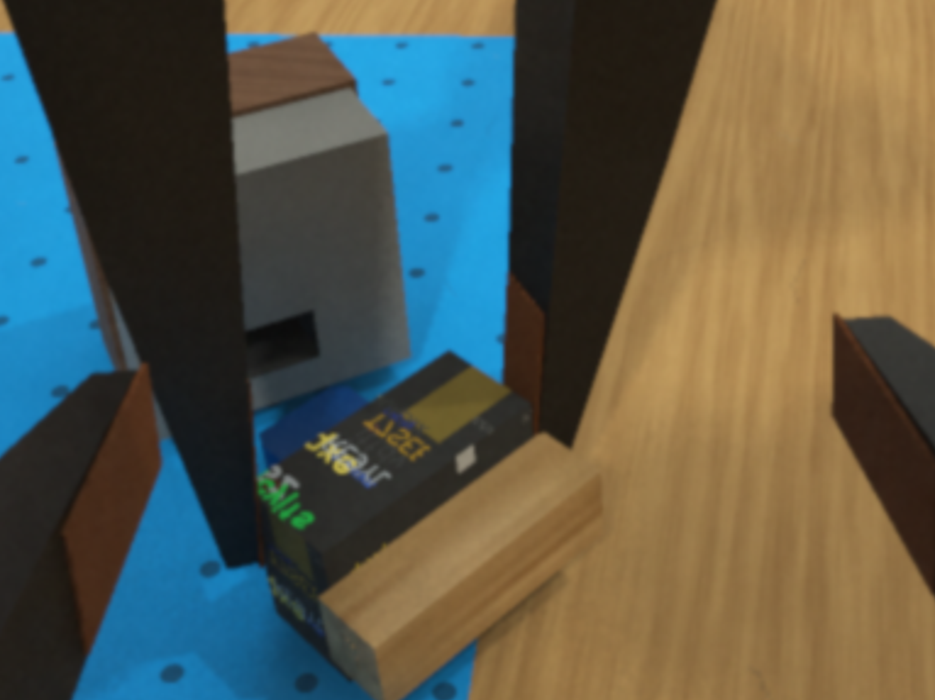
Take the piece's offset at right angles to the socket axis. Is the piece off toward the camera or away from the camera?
away from the camera
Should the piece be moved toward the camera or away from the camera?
toward the camera
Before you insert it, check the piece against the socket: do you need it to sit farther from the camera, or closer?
Closer
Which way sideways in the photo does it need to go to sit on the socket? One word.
right
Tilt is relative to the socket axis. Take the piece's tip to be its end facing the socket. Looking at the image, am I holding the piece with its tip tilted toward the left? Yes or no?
Yes
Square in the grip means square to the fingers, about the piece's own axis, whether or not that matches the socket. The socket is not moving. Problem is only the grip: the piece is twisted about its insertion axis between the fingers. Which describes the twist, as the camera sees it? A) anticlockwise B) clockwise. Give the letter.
A
